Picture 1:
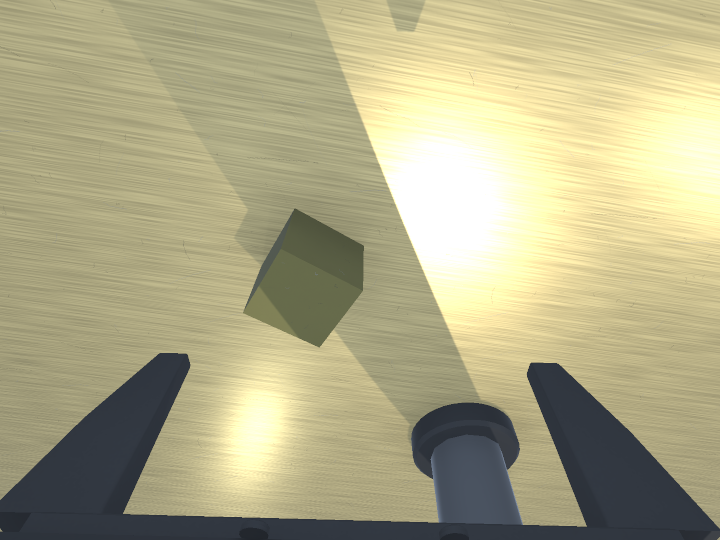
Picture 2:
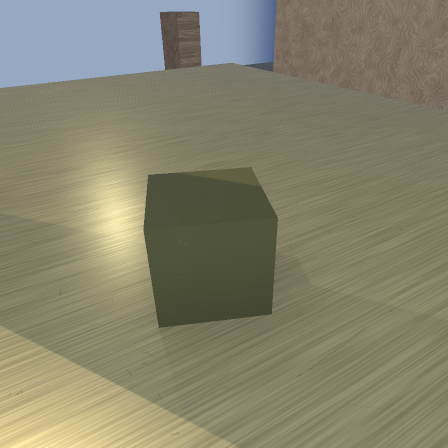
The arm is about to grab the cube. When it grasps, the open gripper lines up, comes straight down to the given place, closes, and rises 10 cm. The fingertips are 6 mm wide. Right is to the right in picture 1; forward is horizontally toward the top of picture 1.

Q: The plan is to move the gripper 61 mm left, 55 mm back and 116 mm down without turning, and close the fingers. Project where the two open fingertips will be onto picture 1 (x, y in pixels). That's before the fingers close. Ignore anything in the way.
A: (176, 283) and (341, 287)

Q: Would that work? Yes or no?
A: No
